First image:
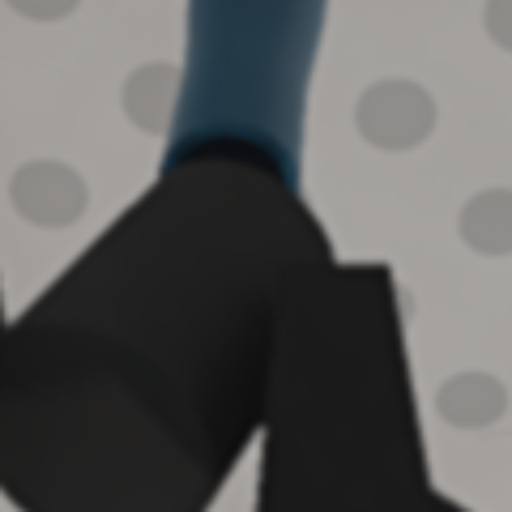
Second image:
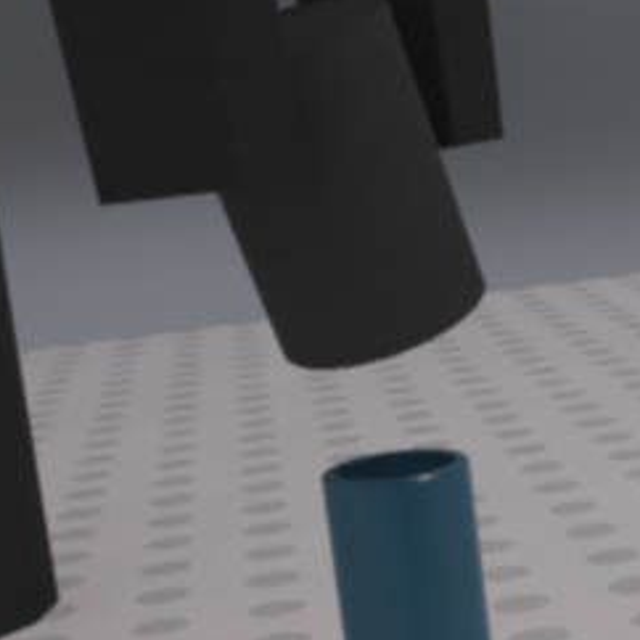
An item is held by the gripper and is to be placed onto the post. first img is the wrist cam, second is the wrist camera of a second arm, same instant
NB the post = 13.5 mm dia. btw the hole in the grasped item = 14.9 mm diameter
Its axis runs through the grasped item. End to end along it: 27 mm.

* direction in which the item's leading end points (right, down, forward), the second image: [0.28, 0.86, 0.44]
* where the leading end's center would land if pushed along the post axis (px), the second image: [403, 461]
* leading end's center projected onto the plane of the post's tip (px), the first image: [243, 187]
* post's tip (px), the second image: [395, 465]
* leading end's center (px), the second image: [385, 319]
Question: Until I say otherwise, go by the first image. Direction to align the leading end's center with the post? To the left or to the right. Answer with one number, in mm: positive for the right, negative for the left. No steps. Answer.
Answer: -1.4
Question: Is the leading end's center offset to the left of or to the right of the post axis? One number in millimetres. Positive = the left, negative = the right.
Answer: -1.4
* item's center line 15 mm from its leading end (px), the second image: [326, 166]
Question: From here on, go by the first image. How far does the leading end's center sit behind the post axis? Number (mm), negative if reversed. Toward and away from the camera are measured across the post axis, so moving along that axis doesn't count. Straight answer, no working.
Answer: -0.3
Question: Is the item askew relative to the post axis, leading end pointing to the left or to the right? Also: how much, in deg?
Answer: 18° right
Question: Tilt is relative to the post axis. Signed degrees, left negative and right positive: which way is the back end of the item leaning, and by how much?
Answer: -18°
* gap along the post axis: 13.1 mm
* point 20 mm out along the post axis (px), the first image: [209, 307]
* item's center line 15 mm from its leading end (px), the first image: [159, 353]
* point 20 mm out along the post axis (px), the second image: [366, 245]
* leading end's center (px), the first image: [233, 261]
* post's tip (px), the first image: [228, 188]
